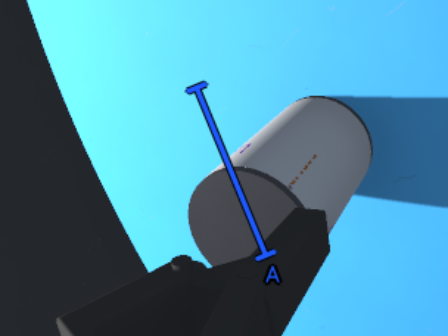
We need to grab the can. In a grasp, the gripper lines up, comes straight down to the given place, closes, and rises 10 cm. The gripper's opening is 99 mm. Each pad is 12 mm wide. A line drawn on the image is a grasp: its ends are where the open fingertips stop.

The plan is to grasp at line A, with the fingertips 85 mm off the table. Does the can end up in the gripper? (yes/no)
no
